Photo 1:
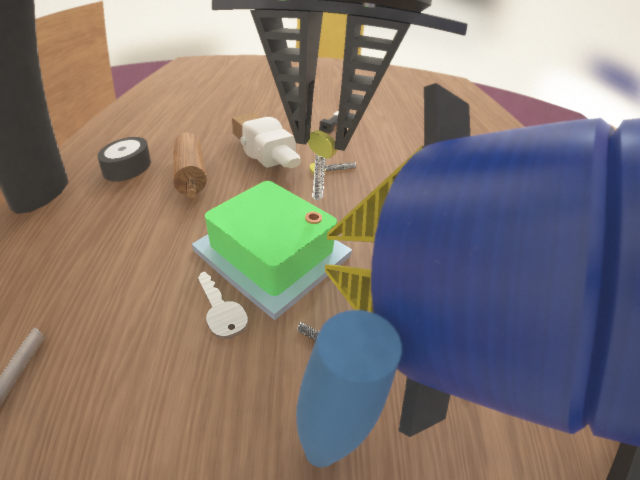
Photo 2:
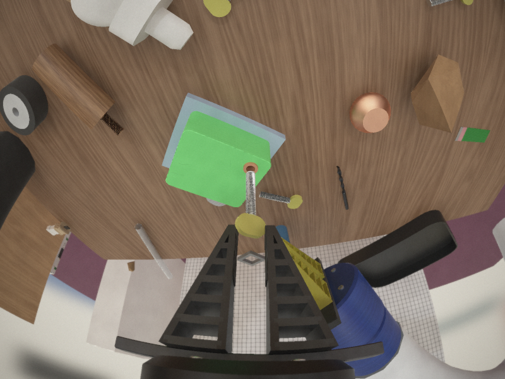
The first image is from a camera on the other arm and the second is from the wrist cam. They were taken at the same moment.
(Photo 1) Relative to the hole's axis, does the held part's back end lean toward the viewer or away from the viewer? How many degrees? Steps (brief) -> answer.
If it were straight, the held part would be seen about 55° from end-on
It's seen about 48° from end-on
Its back end leans 55 - 48 = 7° toward the viewer, so its leading end points away from the viewer
Answer: 7 degrees toward
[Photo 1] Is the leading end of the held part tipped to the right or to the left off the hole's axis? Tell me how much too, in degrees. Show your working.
Leading end at [317, 197]
30 mm back along its center line: [320, 155]
If it were straight, that would be at [321, 152]
The difference has a component of 0.2 px to the left
At about 1.85 px/mm, that's 0.2 / 1.85 = 0.1 mm
Its back end leans asin(0.1 / 30) = 0° that way
Answer: 0 degrees
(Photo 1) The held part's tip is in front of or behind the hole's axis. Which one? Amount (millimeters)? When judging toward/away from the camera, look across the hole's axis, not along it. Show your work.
Photo 1: leading end at [317, 197], hole at [313, 216]
Photo 2: leading end at [250, 173], hole at [250, 169]
Let g be the gap along the axis, d the offset away from photo 1's camera, and s the offset to the right in photo 1
s ≈ 1.2 mm
In photo 1 it looks 11.9 mm out along the axis: 0.79 g + 0.62 d = 11.9
In photo 2 it looks 2.8 mm out along the axis: 0.68 g - 0.72 d - 0.14 s = 2.8
Solving: g = 10.5 mm, d = 5.8 mm
Answer: 5.8 mm behind
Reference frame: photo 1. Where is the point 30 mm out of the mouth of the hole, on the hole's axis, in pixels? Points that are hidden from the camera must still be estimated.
[317, 173]
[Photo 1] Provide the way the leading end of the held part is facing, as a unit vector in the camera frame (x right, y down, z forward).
[-0.07, 0.66, 0.75]
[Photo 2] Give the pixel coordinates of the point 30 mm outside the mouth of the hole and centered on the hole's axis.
[249, 202]
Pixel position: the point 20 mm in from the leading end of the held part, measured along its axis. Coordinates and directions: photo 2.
[250, 199]
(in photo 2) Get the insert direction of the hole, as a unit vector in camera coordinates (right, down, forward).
[0.01, -0.73, 0.68]
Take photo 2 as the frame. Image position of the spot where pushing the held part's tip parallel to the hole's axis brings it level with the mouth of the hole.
[250, 162]
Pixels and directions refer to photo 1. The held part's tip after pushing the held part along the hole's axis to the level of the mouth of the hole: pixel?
[316, 211]
